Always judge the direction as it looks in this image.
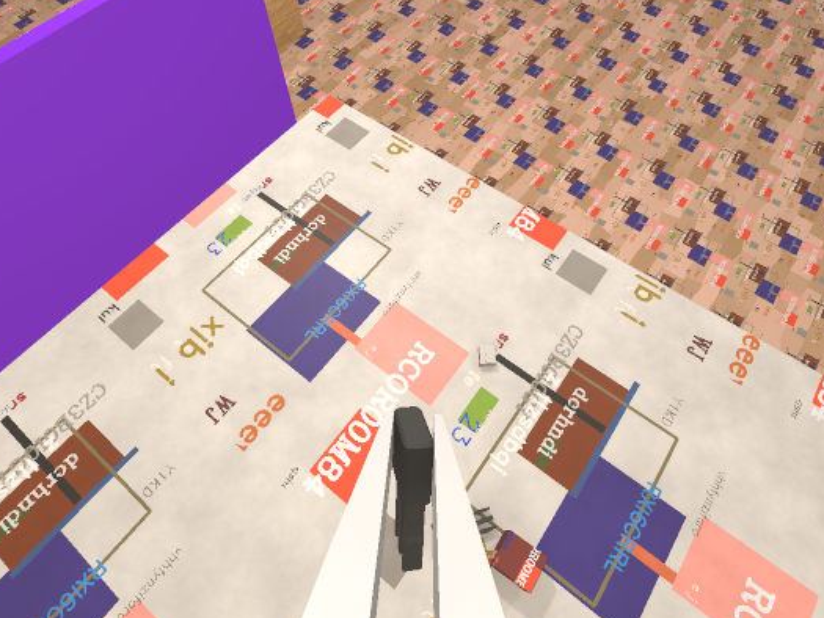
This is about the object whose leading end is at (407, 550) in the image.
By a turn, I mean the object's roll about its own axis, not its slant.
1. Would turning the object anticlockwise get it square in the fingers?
No

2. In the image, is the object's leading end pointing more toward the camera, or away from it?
Away
